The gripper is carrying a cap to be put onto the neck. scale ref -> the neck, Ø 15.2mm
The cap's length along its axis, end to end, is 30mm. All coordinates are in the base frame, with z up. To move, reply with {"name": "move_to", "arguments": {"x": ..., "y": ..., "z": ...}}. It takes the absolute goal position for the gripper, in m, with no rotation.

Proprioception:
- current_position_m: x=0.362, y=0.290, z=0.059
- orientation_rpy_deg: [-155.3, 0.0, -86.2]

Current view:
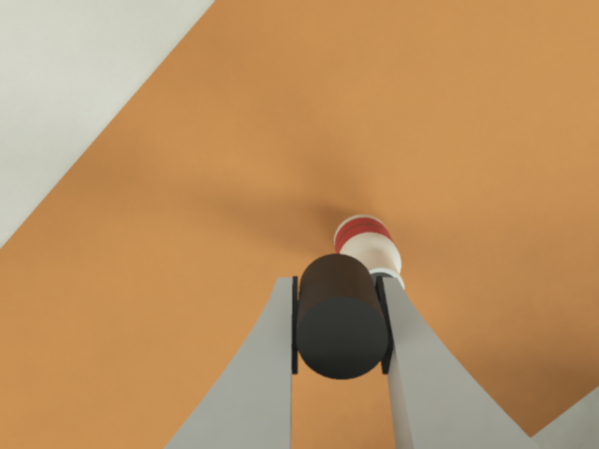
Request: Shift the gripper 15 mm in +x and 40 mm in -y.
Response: {"name": "move_to", "arguments": {"x": 0.377, "y": 0.250, "z": 0.059}}
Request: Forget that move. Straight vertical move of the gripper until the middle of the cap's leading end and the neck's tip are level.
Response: {"name": "move_to", "arguments": {"x": 0.362, "y": 0.290, "z": 0.050}}
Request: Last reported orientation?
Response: [-155.3, 0.0, -86.2]
